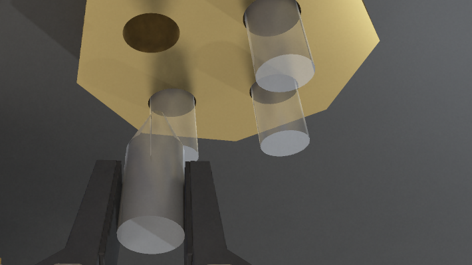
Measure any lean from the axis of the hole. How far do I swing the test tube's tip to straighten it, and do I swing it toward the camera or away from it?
11°, toward the camera
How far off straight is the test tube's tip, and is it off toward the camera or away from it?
11°, away from the camera
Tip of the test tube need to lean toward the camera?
Yes
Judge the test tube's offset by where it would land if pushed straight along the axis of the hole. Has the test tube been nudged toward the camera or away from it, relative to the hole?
Away from it
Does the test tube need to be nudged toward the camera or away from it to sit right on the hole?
Toward it
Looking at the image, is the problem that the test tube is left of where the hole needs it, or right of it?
It's right of it.
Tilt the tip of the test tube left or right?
Left
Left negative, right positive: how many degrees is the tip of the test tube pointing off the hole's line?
3°
